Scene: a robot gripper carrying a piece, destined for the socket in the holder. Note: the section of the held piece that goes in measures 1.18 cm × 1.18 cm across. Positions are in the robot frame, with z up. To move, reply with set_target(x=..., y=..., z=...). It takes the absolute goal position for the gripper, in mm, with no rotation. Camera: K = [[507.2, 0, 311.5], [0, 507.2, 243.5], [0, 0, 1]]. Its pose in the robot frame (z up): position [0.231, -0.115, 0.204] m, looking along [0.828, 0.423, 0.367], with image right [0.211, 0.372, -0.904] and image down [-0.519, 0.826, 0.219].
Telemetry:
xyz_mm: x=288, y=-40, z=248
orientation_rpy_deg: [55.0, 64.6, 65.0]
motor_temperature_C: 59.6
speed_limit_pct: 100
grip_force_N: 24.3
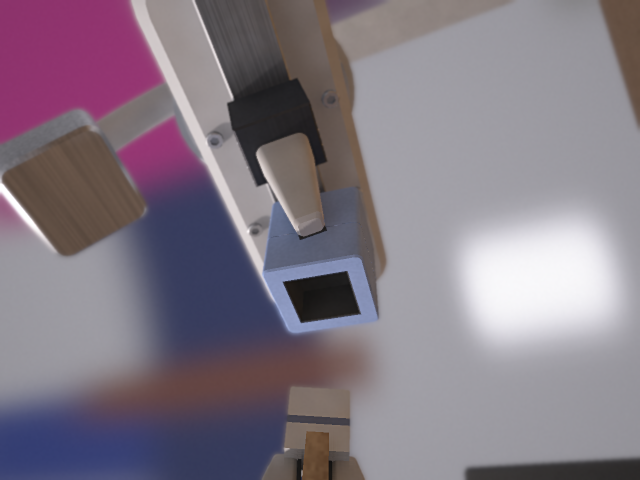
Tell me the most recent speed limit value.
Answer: 100%
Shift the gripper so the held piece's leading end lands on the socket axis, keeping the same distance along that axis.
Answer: set_target(x=286, y=-49, z=244)
